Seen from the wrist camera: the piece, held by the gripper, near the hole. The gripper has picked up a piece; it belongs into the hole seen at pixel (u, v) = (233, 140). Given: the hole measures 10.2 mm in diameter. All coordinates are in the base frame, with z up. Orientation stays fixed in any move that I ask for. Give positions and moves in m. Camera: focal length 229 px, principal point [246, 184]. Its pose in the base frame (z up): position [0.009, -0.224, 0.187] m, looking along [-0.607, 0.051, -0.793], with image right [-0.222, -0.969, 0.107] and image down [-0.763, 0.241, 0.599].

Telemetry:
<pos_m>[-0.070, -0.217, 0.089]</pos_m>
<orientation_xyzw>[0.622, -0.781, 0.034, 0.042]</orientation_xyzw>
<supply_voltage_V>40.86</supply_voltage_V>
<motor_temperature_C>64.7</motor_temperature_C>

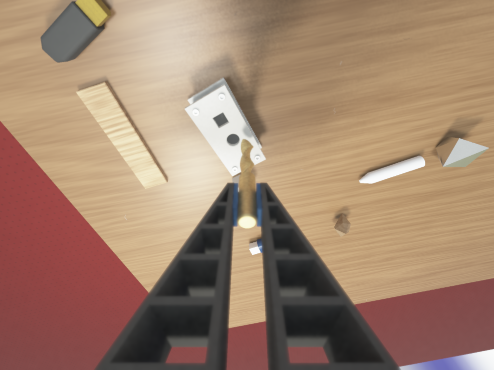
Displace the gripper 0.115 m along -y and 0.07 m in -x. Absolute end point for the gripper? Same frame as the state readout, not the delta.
[-0.140, -0.332, 0.089]

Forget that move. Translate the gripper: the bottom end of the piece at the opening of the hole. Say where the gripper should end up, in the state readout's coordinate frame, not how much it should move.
[-0.068, -0.207, 0.082]
